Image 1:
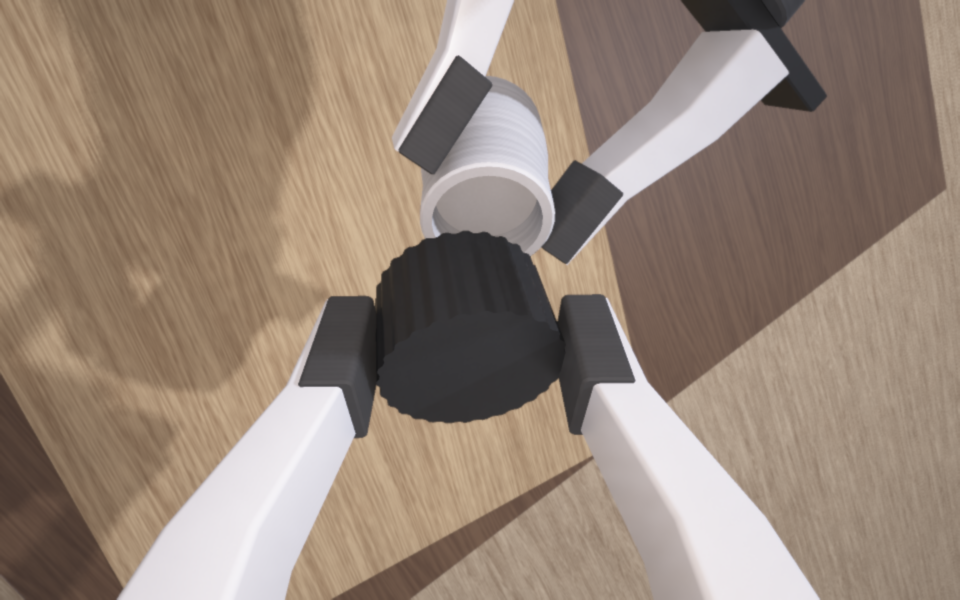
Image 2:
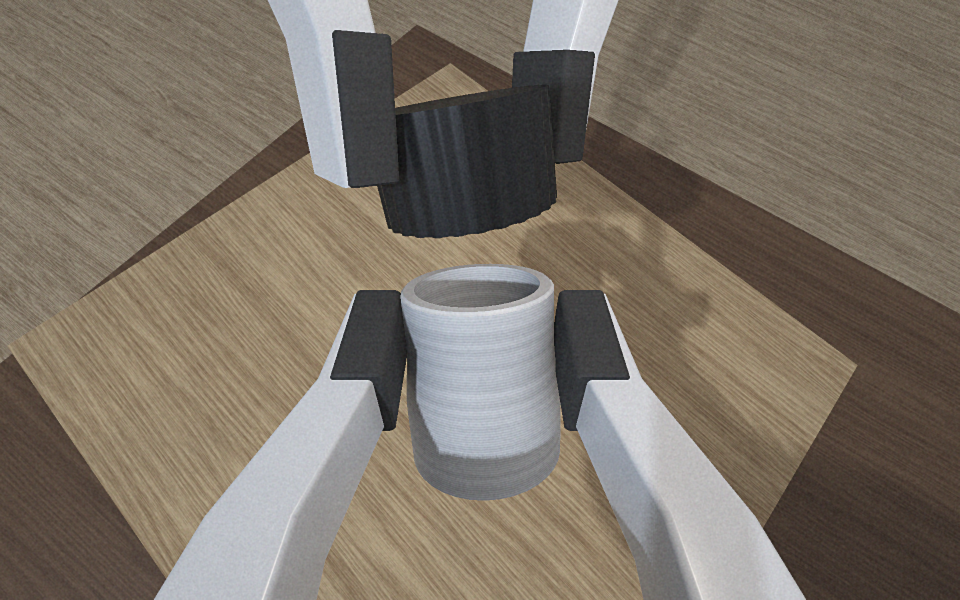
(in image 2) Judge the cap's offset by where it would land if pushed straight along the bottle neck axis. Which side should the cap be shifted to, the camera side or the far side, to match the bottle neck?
The camera side, 14 mm.
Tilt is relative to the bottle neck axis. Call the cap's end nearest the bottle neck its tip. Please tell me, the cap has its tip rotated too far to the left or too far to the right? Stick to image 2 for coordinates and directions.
Too far to the right.
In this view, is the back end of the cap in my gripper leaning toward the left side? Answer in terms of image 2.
Yes
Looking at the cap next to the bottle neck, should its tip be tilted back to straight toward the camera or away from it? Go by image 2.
Its tip should be tilted back toward the camera.
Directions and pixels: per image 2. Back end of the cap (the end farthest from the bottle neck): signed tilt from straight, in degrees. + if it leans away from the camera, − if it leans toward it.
-6°
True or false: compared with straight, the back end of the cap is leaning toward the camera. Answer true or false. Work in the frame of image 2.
true
